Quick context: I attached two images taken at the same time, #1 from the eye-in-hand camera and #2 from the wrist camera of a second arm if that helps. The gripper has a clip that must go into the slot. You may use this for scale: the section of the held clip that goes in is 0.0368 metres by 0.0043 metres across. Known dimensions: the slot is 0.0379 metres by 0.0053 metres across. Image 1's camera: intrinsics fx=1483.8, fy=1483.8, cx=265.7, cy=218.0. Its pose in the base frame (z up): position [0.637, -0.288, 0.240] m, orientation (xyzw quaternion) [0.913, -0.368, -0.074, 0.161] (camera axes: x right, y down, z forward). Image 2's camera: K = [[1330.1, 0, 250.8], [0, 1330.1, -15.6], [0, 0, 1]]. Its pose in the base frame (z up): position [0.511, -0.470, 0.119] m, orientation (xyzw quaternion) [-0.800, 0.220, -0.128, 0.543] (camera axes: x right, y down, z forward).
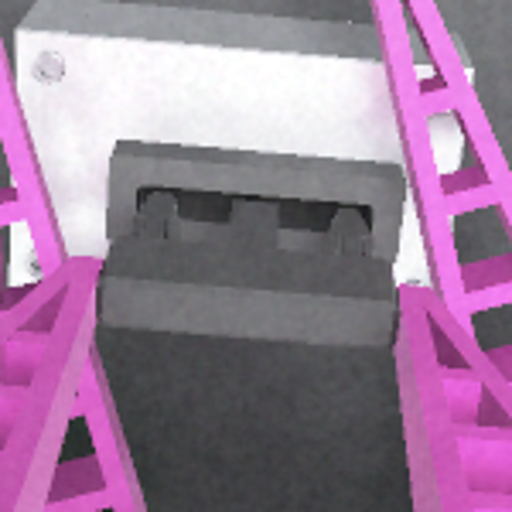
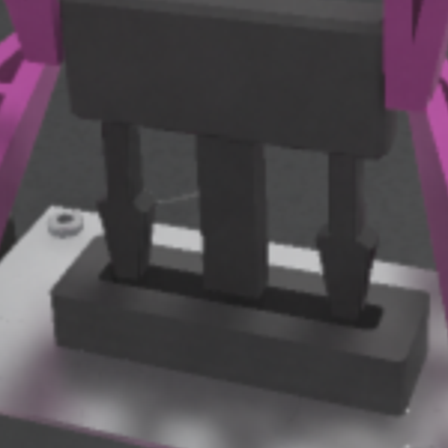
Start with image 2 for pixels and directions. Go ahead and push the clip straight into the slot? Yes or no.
Yes. It's lined up and straight, so slide it straight in.
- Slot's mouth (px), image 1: (255, 210)
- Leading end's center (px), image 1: (254, 213)
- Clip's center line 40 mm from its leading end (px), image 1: (247, 316)
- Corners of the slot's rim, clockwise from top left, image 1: (137, 184), (375, 205), (371, 236), (135, 215)
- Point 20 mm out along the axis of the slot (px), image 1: (251, 257)
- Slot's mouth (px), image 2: (237, 292)
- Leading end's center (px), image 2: (237, 287)
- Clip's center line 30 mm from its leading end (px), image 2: (226, 76)
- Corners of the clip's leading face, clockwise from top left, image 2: (126, 257), (366, 300), (357, 320), (112, 275)
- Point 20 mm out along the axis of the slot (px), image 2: (231, 156)
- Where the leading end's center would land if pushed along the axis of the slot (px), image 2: (237, 293)
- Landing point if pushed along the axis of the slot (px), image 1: (254, 211)
